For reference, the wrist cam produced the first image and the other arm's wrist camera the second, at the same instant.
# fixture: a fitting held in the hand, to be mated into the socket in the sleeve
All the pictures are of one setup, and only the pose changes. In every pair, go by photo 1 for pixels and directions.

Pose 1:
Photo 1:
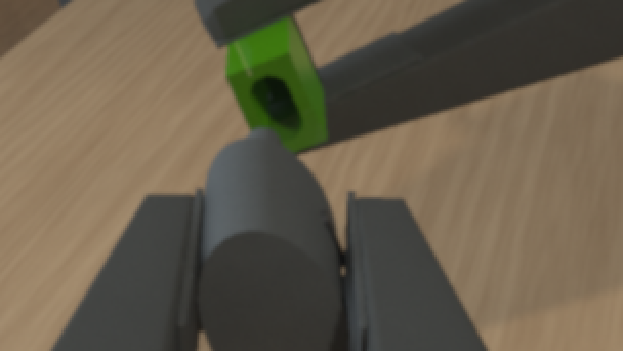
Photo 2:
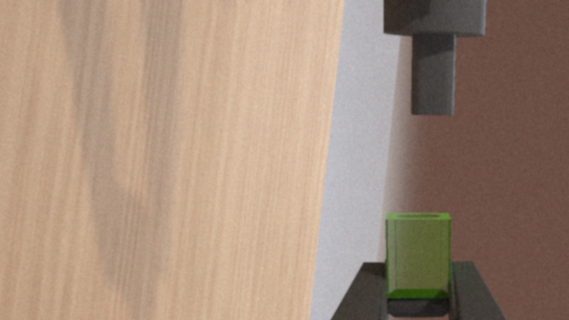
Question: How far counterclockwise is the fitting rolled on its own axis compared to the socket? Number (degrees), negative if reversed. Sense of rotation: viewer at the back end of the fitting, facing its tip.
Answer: -1
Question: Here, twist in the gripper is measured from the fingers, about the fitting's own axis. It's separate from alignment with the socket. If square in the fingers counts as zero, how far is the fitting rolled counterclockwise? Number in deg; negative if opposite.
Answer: +22
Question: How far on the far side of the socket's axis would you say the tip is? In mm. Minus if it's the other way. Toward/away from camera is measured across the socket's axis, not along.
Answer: -3.2
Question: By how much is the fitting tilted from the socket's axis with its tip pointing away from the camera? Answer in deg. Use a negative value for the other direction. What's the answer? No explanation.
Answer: +2
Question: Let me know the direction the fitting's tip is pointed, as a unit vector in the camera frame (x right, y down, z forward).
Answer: [-0.05, -0.38, 0.92]
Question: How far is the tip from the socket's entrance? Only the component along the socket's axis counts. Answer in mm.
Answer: 23.3 mm

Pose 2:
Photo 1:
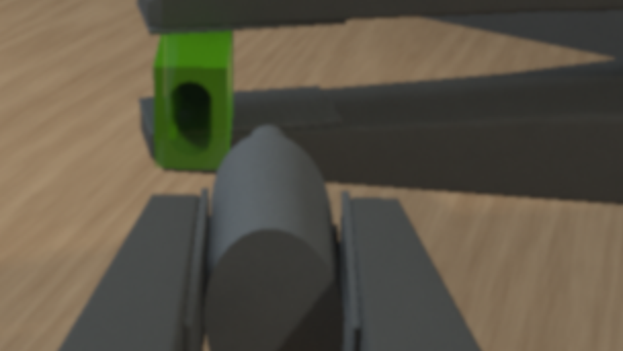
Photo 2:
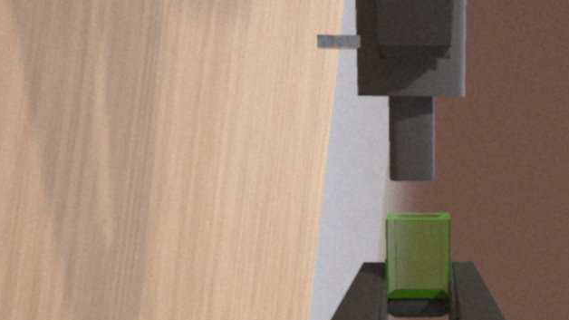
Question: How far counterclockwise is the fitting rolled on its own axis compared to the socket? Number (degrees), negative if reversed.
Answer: +7
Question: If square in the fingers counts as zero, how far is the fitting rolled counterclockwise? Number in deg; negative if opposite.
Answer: +7
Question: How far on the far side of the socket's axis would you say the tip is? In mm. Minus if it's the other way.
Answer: +0.4
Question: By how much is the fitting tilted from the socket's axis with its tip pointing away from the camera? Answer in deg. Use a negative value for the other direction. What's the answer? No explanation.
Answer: 0
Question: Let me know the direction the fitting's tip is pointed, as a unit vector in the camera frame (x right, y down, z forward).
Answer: [-0.05, -0.38, 0.92]
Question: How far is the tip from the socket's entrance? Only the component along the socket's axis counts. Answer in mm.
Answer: 9.5 mm

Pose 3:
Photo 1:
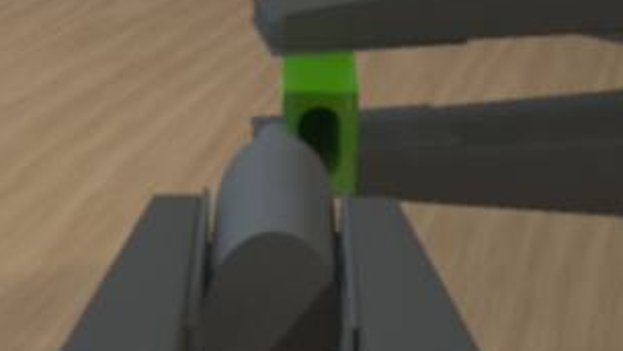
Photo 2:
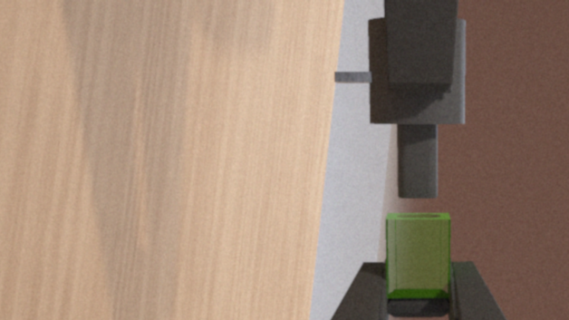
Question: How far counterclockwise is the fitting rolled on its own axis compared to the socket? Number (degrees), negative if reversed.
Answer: 0
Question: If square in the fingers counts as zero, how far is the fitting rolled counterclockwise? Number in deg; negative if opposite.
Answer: 0
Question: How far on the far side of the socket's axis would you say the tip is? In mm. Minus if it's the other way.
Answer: -0.1
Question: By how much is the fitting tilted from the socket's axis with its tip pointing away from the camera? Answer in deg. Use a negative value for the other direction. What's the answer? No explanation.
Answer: 0
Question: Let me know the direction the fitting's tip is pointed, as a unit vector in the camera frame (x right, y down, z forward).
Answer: [-0.02, -0.40, 0.92]
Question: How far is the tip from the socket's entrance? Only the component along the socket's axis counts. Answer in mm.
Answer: 3.7 mm
